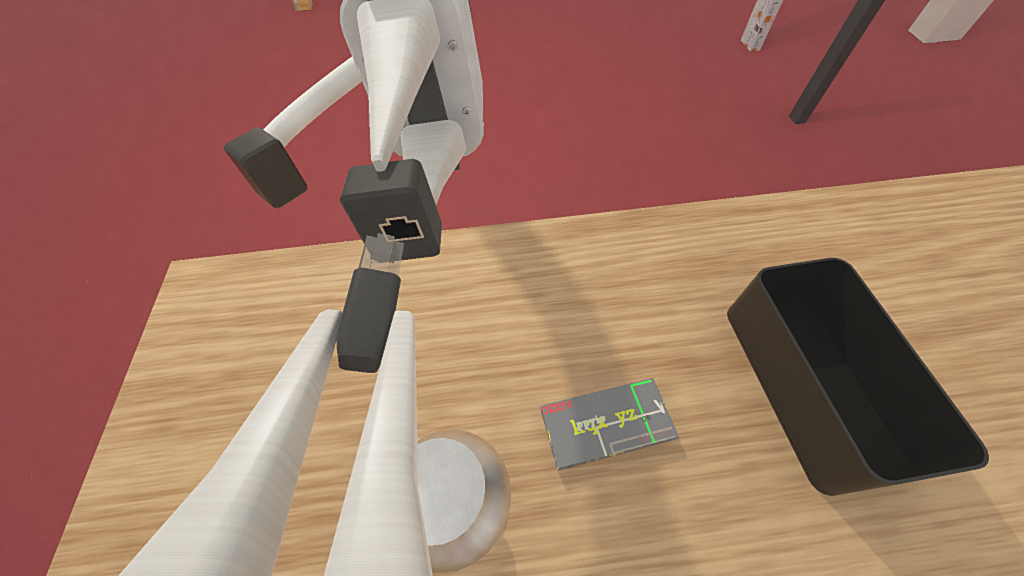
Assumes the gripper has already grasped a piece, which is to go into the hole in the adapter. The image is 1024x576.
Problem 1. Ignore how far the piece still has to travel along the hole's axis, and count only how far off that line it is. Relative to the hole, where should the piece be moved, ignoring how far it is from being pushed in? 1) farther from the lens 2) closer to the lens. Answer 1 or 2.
1
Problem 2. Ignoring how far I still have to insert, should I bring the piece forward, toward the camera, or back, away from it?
I should bring it back.
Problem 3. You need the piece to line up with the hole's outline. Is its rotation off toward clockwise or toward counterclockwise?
It's off toward clockwise.
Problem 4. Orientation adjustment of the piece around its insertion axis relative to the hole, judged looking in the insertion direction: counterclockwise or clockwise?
counterclockwise
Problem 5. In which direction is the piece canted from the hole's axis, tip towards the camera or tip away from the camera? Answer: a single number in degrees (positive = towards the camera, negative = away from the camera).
1
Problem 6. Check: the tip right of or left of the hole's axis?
Left
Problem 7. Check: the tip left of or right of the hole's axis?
Left
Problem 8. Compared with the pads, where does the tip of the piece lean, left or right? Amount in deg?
0 deg
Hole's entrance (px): [401, 231]
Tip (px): [384, 245]
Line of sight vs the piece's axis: 49 deg
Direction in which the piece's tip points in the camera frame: [-0.02, -0.80, 0.60]
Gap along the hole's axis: 15.5 mm
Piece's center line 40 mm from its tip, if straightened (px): [364, 354]
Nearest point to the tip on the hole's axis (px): [396, 263]
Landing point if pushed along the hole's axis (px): [390, 213]
